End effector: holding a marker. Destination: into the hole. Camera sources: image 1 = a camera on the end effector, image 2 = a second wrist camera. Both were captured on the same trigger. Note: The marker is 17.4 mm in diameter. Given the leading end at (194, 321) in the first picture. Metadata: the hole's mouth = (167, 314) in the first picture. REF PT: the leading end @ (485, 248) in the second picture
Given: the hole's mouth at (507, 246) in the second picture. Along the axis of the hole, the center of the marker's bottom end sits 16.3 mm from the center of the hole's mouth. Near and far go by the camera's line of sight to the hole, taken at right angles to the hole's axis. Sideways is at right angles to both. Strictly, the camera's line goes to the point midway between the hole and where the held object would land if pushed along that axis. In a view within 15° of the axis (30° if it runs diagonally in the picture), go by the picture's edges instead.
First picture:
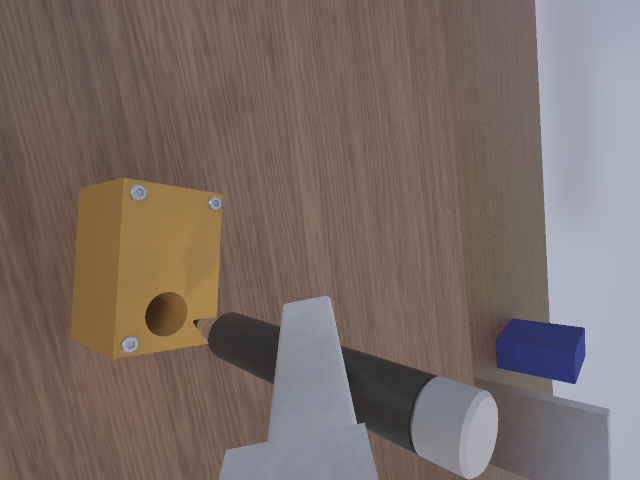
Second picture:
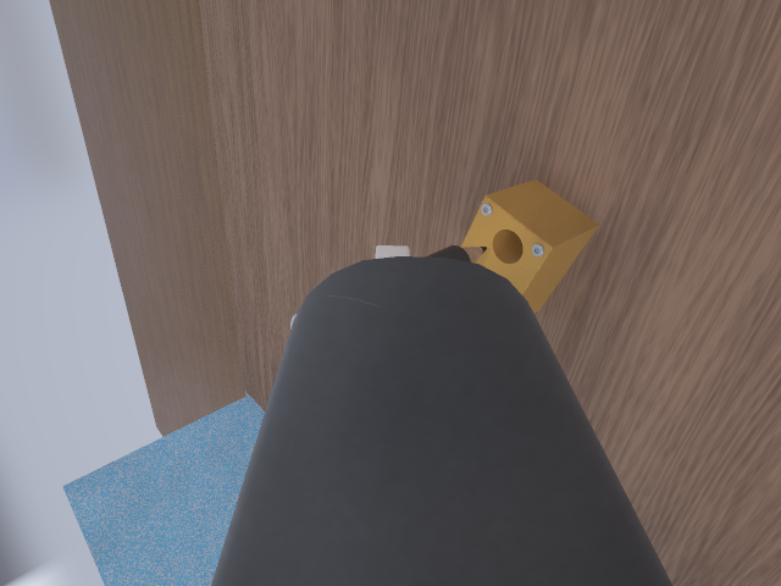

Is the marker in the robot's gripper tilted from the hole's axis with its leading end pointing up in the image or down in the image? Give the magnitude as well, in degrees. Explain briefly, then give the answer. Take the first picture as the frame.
Leading end at (194, 321)
50 mm back along its center line: (266, 350)
If it were straight, that would be at (274, 343)
The difference has a component of 8.9 px down in the image
At about 3.1 px/mm, that's 8.9 / 3.1 = 2.9 mm
Its back end leans asin(2.9 / 50) = 3° that way, so its leading end points up in the image
So: 3° up
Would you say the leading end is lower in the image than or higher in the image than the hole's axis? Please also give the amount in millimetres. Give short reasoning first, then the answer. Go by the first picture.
Leading end at (194, 321), hole at (167, 314)
Gap along the axis ≈ 16.3 mm
Pushed straight in, it lands at (175, 316)
Its miss has a component of 0.4 px down in the image
Scale that way ≈ 2.34 px/mm
Offset = 0.4 / 2.34 = 0.2 mm
So: 0.2 mm lower
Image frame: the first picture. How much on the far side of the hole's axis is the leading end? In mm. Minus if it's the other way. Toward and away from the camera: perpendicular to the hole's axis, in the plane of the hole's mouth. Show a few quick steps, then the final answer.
The first picture: leading end at (194, 321), hole at (167, 314)
The second picture: leading end at (485, 248), hole at (507, 246)
Let g be the gap along the axis, d the offset away from the first picture's camera, and s the offset downward in the first picture
s ≈ 0.2 mm
In the first picture it looks 11.6 mm out along the axis: 0.49 g + 0.87 d = 11.6
In the second picture it looks -4.1 mm across the axis (down is positive): -0.97 d - 0.23 s = -4.1
Solving: g = 16.3 mm, d = 4.2 mm
So: 4.2
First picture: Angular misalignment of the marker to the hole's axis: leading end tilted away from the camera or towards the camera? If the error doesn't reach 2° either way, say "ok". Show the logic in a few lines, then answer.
If it were straight, the marker would be seen about 33° from end-on
It's seen about 30° from end-on
Its back end leans 33 - 30 = 3° towards the camera, so its leading end points away from the camera
So: away
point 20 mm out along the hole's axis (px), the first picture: (191, 320)
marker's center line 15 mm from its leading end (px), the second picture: (469, 255)
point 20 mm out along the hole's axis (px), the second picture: (485, 256)
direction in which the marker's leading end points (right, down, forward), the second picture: [0.67, -0.33, 0.67]
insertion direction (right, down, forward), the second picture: [0.72, -0.31, 0.61]
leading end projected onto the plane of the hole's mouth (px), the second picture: (503, 240)
